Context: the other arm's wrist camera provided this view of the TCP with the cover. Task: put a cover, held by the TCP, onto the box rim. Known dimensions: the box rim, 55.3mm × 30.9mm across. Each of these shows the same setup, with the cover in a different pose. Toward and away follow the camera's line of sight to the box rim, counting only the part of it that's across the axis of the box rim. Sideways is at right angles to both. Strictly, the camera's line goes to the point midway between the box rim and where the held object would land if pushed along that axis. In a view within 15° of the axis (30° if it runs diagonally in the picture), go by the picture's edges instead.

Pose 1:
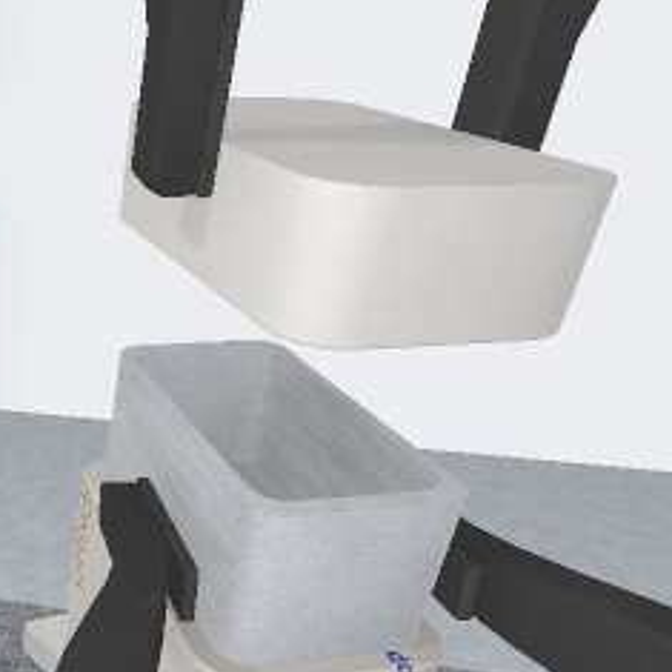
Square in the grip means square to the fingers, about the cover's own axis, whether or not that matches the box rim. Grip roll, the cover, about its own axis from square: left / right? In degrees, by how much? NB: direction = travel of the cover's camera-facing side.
0°
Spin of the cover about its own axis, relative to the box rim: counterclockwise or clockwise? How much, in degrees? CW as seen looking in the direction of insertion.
0°
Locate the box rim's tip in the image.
(269, 411)
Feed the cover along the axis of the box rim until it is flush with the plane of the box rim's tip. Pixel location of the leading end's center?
(269, 411)

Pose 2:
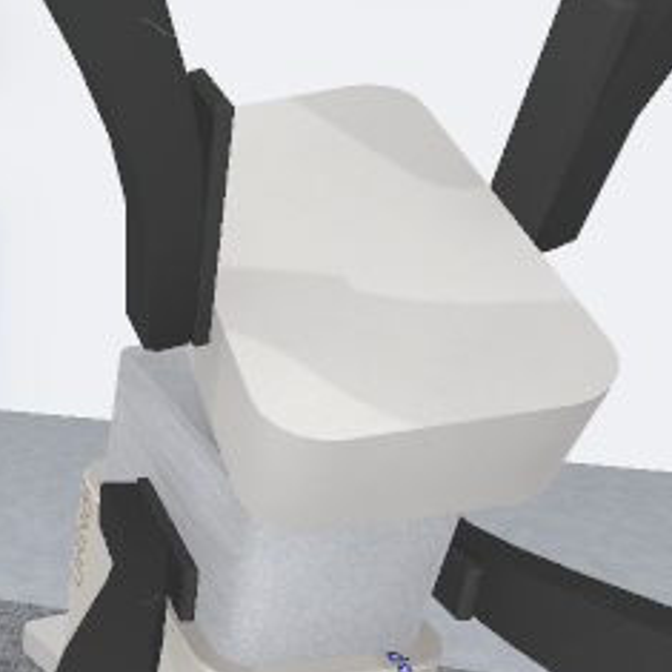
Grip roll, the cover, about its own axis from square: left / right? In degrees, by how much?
left, 7°
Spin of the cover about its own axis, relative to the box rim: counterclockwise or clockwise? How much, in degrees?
clockwise, 7°
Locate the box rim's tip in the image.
(269, 411)
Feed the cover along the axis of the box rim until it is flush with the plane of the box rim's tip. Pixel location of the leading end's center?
(297, 437)

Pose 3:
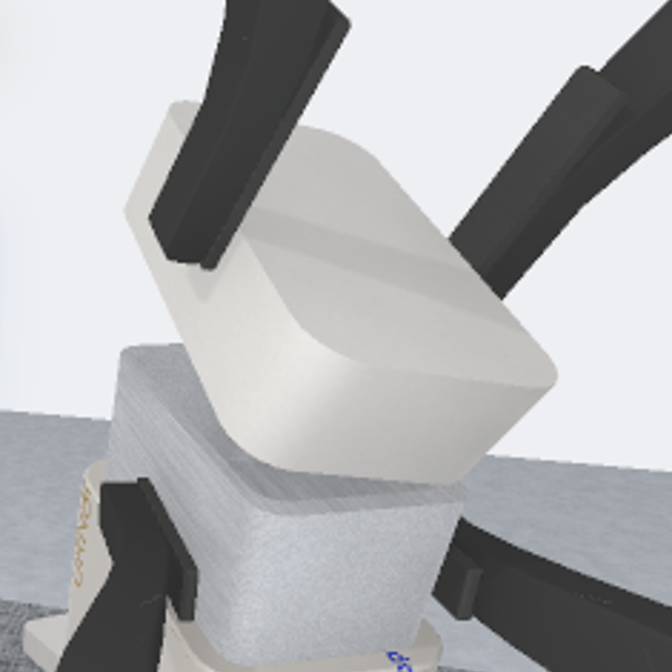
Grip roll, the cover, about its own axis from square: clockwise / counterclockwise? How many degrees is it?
0°
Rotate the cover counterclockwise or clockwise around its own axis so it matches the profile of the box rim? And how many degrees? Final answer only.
counterclockwise, 1°
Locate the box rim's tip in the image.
(269, 411)
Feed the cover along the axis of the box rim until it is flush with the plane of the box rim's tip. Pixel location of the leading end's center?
(259, 403)

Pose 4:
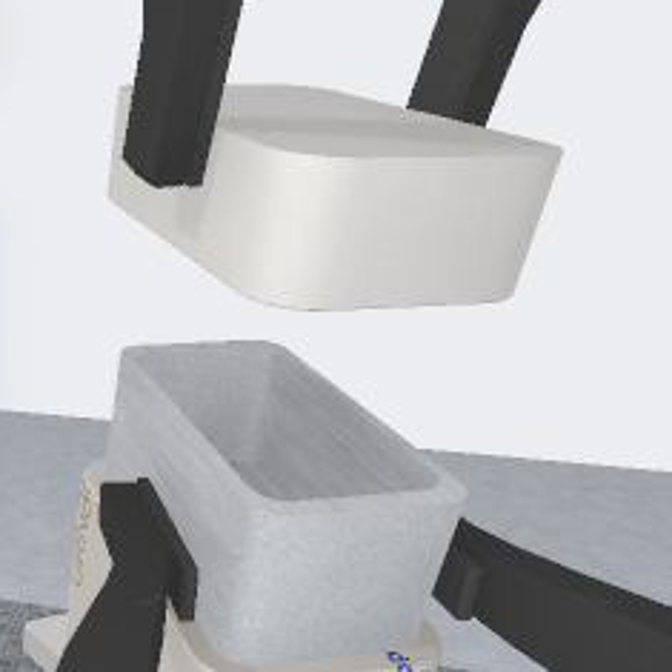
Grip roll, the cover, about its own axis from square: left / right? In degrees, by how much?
left, 10°
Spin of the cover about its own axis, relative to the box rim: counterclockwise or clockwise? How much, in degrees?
0°
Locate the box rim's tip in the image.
(269, 411)
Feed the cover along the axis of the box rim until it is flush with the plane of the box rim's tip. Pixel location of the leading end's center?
(248, 385)
